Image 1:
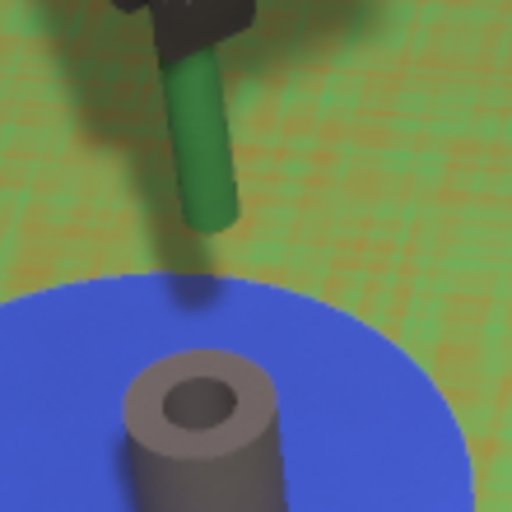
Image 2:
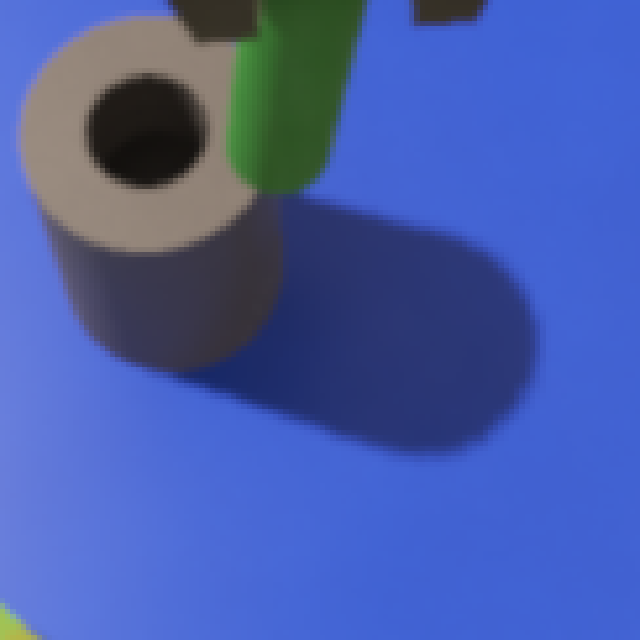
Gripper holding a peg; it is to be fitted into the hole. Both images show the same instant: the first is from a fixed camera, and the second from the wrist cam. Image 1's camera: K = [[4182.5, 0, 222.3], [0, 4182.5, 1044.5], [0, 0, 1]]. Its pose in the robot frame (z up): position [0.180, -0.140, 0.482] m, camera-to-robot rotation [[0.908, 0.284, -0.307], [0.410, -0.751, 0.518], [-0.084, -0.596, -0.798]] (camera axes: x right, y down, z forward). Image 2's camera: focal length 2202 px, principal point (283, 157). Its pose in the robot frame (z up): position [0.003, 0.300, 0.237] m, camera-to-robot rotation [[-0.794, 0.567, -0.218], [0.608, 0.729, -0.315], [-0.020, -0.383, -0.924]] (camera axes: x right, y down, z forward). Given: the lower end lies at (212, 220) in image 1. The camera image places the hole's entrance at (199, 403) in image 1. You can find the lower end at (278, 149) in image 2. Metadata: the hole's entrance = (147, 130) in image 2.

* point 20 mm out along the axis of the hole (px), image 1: (186, 299)
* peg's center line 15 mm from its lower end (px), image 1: (199, 131)
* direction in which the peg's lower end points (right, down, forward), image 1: [0.12, 0.66, 0.74]
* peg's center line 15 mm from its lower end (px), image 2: (293, 65)
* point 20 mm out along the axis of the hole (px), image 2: (127, 27)
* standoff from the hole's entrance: 20.4 mm
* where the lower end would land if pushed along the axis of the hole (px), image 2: (283, 244)
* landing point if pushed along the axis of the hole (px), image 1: (224, 327)
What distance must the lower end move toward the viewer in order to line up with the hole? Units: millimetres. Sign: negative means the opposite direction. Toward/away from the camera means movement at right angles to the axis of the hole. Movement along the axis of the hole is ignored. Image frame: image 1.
14.7
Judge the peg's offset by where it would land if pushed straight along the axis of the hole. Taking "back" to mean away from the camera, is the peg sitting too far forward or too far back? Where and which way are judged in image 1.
too far back
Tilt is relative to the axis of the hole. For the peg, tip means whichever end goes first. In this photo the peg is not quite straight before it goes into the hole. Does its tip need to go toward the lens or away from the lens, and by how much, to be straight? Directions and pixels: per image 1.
Away from the lens, 5°
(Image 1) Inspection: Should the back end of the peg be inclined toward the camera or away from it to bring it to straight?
The back end should be inclined 5° toward the camera.
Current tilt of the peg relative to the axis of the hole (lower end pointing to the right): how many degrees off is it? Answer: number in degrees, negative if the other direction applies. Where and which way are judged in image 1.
2
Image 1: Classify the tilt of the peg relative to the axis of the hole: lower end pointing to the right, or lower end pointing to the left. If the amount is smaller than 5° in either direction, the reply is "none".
none
